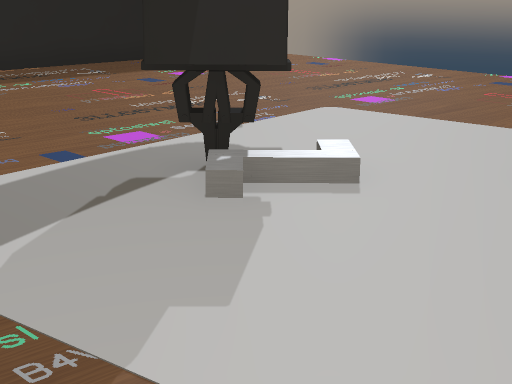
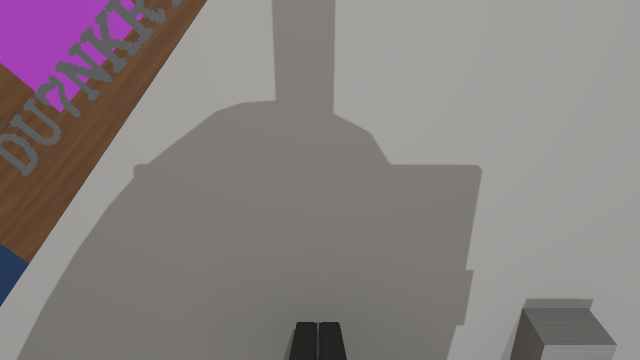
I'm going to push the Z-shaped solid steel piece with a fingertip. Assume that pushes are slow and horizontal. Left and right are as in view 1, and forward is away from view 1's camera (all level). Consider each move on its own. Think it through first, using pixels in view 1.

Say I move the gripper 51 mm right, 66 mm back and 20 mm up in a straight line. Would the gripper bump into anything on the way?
Path of the gripper's tip: (217, 157) to (296, 150)
Height above the table: 6 mm to 26 mm
After 15 mm, a finger hits the Z-shaped solid steel piece at (227, 160).
Answer: Yes.

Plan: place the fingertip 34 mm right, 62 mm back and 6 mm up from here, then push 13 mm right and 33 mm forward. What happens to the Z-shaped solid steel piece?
Center of mass: (283, 166)
Path: (268, 170) to (287, 158)
Looking along the push, its line passes 2 mm right of the center of mass.
That leaves almost no lever to turn it.
Answer: It slides along with almost no turn.
